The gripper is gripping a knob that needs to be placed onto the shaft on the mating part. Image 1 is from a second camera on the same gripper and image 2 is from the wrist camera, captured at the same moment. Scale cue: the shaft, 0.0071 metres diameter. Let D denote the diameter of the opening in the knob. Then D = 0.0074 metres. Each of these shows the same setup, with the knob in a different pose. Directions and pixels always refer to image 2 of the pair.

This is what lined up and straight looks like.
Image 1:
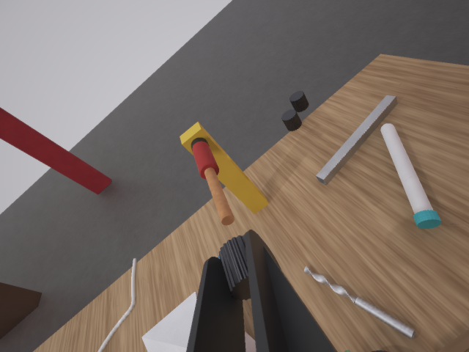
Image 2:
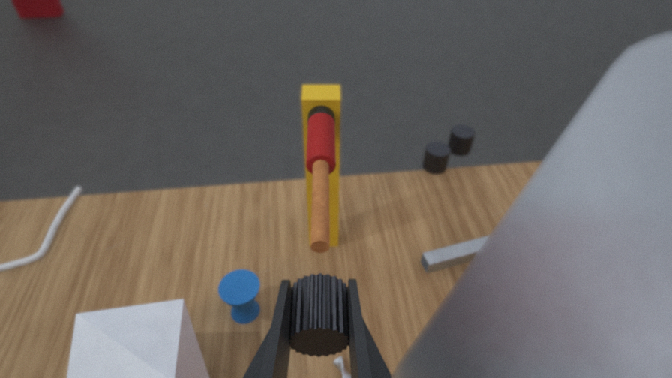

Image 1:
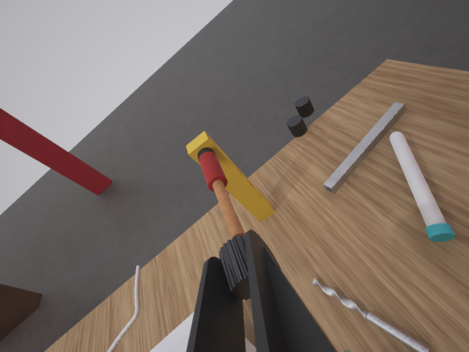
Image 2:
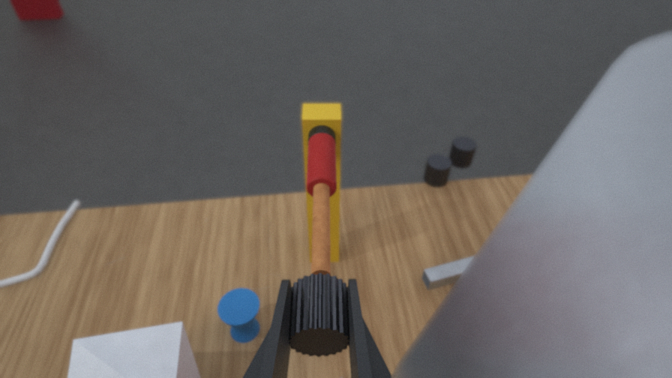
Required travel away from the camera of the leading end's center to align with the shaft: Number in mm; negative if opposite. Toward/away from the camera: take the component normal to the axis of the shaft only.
5
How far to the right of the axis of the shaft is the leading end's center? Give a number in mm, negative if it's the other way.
0
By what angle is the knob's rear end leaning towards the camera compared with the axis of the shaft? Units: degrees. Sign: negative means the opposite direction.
0
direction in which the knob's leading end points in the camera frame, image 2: [-0.02, -0.70, 0.72]

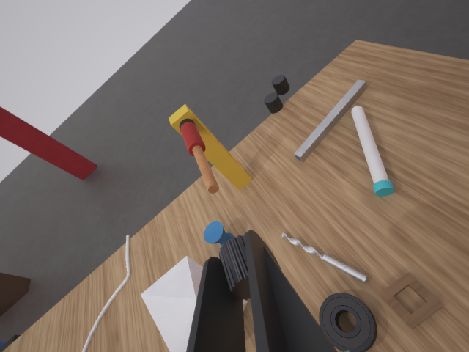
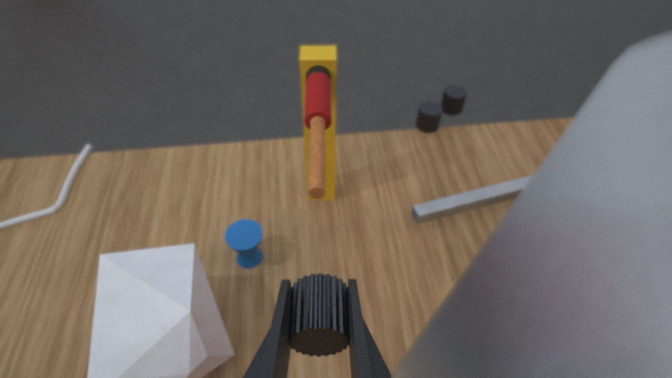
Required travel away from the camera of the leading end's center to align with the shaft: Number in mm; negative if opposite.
4
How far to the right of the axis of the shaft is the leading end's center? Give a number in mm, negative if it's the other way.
1
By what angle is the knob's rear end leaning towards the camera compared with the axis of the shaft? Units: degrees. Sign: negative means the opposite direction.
5
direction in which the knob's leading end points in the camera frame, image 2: [-0.02, -0.70, 0.72]

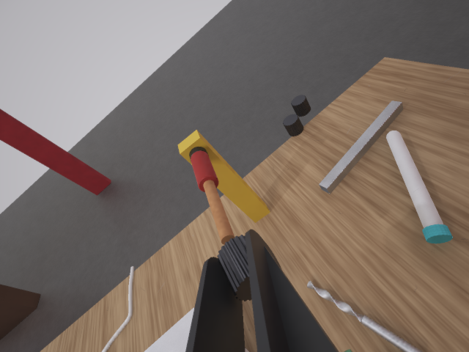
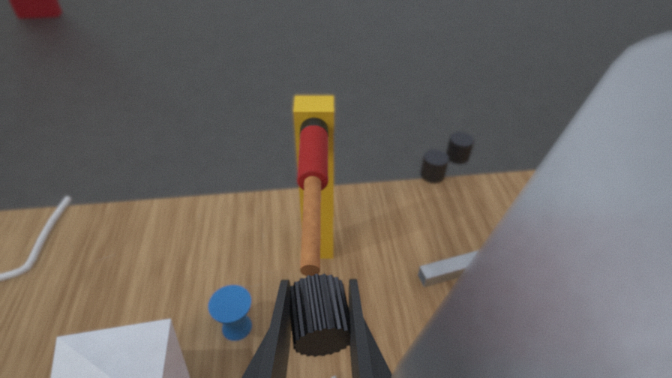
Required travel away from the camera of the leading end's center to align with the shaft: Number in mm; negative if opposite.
0
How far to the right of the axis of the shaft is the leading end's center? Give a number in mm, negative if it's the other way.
2
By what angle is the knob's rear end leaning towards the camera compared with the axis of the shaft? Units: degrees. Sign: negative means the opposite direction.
-1
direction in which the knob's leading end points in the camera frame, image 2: [-0.16, -0.71, 0.69]

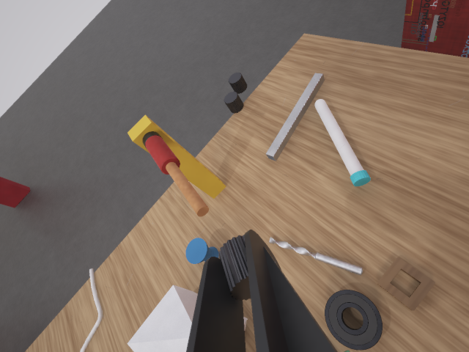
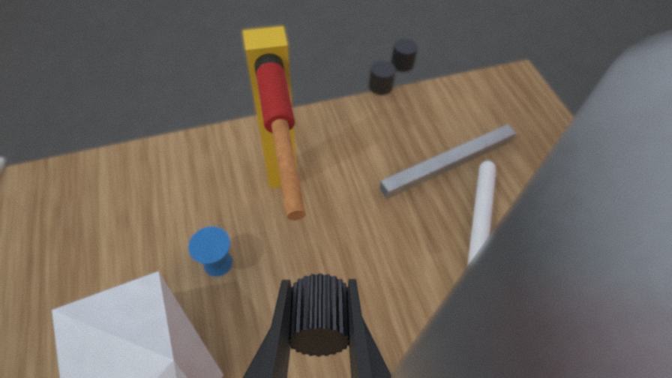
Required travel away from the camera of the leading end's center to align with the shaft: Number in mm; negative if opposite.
-1
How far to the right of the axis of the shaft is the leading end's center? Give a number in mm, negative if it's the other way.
3
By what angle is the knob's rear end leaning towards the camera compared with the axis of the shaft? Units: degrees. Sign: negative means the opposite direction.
14
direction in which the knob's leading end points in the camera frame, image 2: [-0.02, -0.70, 0.72]

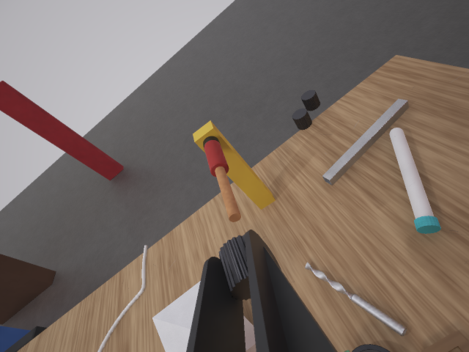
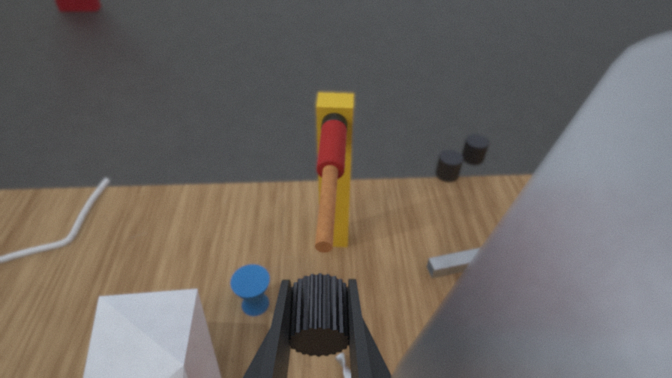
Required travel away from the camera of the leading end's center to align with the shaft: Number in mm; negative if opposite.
9
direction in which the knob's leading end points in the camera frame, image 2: [-0.02, -0.70, 0.72]
